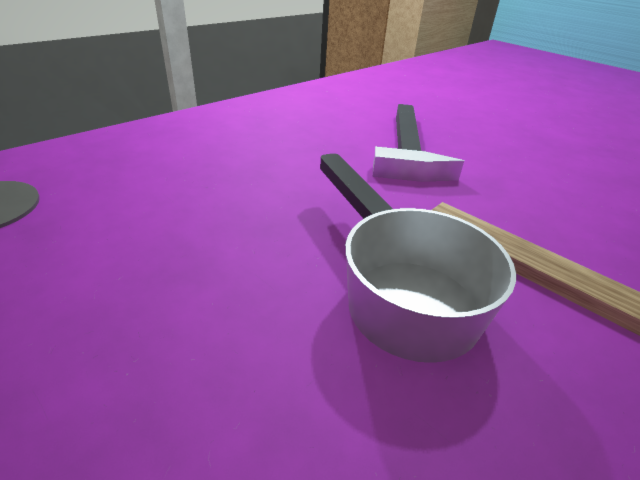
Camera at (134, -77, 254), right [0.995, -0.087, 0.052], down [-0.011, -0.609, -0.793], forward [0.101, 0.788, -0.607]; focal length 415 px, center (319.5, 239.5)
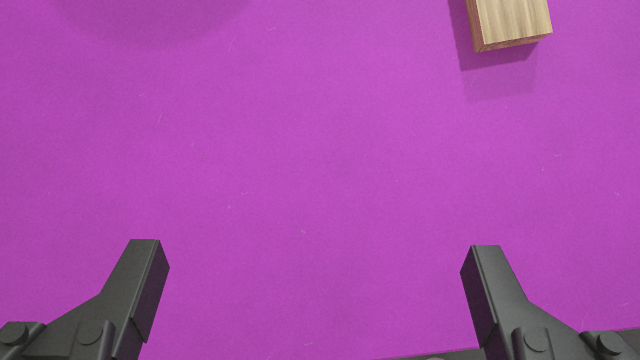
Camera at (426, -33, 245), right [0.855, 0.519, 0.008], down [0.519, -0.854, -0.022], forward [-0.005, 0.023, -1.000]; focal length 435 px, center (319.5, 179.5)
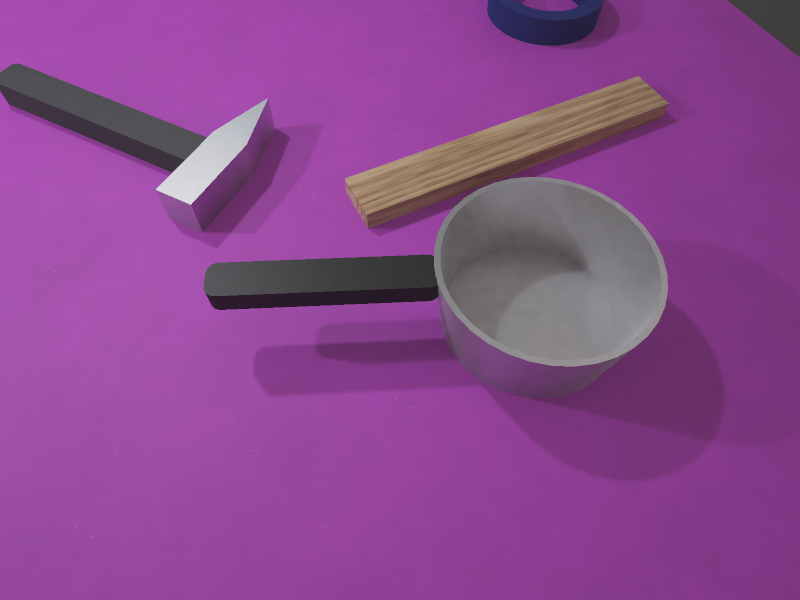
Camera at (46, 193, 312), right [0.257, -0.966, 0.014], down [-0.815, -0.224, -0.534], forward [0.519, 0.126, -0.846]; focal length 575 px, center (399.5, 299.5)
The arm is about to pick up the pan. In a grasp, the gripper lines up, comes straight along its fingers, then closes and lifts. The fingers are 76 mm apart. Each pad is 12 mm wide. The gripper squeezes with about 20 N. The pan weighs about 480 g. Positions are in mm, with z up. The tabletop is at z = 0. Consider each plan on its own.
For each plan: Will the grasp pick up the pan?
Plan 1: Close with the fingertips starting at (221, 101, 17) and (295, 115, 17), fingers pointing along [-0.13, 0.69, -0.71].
No.
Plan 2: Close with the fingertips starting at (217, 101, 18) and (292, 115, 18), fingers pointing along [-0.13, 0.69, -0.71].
No.
